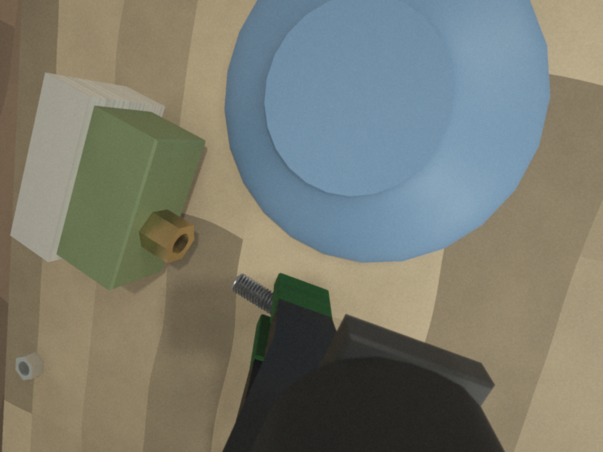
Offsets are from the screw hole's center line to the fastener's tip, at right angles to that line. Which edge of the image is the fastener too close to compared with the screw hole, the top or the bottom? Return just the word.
bottom
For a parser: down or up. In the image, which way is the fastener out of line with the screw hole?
down
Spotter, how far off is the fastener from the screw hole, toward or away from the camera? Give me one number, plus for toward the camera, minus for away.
-3.0 mm
